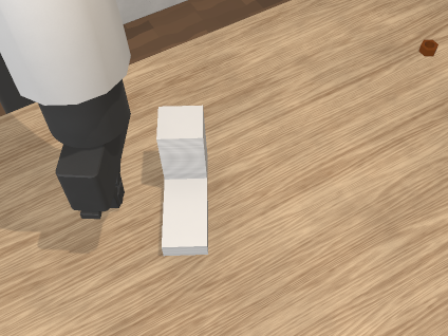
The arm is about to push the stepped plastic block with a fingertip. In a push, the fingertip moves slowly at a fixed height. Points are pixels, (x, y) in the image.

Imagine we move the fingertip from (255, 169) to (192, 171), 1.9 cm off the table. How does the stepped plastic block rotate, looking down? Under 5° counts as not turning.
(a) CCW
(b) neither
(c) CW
b

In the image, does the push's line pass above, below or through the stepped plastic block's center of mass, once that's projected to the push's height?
Through it

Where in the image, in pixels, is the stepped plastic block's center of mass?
(184, 167)

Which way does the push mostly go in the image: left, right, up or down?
left
